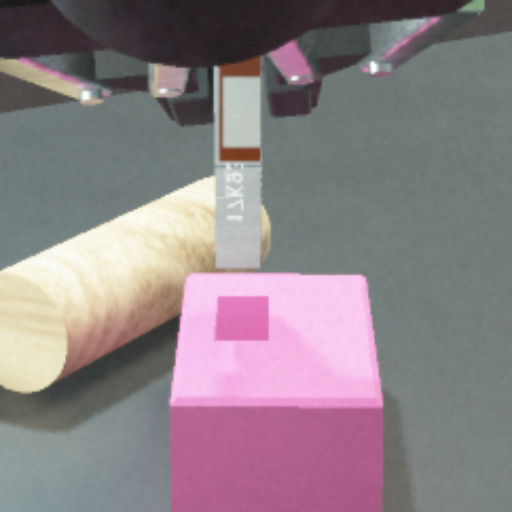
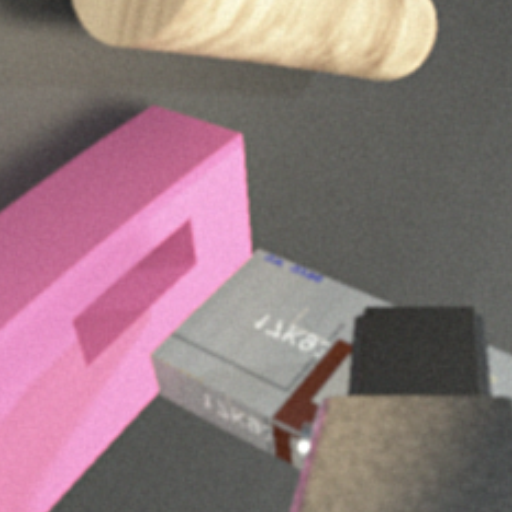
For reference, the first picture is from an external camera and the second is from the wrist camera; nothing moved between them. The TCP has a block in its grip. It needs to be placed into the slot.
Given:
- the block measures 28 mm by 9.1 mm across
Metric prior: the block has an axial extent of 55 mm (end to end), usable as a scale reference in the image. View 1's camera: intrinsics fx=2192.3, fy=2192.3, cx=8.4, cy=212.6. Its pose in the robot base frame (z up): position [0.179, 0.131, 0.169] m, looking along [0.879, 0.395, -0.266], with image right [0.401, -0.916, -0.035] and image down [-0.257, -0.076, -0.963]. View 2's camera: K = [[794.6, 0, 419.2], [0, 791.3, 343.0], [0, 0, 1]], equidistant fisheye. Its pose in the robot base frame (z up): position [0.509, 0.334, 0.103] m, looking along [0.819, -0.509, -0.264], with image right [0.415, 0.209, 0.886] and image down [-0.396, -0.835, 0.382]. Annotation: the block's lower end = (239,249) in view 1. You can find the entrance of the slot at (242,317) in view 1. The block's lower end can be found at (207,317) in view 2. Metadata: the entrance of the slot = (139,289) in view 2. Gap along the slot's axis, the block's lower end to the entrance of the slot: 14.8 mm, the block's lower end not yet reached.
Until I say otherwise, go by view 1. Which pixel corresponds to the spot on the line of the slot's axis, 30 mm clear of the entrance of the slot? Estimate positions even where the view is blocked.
(241,179)
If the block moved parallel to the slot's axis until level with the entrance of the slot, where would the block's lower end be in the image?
(239,317)
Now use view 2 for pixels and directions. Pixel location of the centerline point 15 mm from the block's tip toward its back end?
(284,354)
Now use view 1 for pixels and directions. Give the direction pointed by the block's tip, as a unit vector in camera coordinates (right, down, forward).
[0.03, 0.96, 0.27]
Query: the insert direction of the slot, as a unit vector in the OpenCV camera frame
[0.03, 0.96, 0.27]
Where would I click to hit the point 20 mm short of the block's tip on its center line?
(238,156)
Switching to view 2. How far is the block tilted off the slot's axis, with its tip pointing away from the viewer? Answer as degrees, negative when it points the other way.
0.0
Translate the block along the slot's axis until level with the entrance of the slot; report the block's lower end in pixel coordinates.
(140,285)
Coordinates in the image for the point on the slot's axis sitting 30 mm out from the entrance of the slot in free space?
(284,358)
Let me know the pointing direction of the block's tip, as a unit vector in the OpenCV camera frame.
[-0.88, -0.39, 0.26]
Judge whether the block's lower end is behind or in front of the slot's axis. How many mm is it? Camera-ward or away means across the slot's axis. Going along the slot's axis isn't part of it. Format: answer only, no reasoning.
0 mm
